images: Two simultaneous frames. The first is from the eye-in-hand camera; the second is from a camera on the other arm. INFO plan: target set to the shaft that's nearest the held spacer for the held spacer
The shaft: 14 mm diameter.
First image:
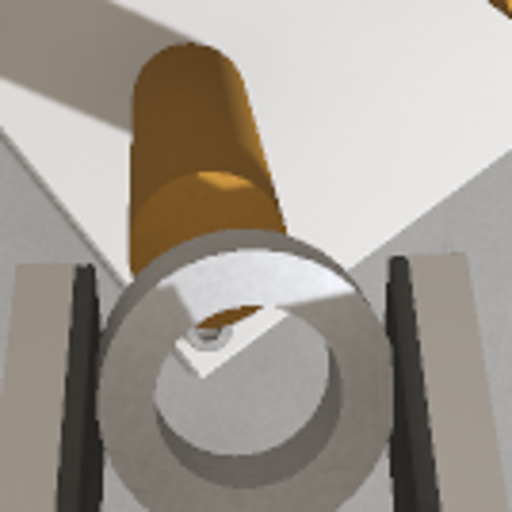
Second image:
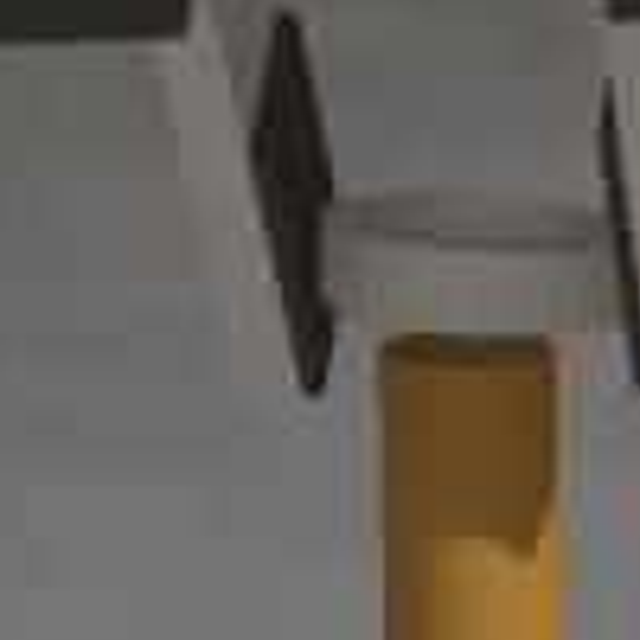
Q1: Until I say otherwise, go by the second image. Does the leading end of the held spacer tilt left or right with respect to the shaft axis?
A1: left

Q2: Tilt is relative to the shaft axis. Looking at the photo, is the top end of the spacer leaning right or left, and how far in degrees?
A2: Right, 4°

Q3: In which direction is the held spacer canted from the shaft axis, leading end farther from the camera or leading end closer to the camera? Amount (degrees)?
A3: closer, 1°

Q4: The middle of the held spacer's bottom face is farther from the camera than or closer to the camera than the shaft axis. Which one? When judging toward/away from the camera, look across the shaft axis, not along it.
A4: closer

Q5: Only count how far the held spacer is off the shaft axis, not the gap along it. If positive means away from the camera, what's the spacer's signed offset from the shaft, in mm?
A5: -9 mm
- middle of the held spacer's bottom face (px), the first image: (240, 368)
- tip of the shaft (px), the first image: (208, 250)
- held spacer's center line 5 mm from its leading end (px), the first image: (247, 391)
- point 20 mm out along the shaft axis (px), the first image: (219, 338)
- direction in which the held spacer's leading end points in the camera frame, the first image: [-0.12, -0.10, 0.99]
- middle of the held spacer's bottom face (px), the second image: (476, 304)
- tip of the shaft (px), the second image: (466, 347)
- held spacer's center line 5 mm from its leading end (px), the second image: (479, 239)
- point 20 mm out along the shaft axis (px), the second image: (463, 93)
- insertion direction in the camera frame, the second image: [0.00, 0.94, 0.35]
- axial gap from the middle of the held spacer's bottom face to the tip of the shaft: 0.5 cm
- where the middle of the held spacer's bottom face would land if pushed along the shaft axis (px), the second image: (477, 373)
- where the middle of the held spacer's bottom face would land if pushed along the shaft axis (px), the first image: (236, 343)

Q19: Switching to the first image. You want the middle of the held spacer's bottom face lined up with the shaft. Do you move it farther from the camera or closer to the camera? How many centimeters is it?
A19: closer, 0.9 cm
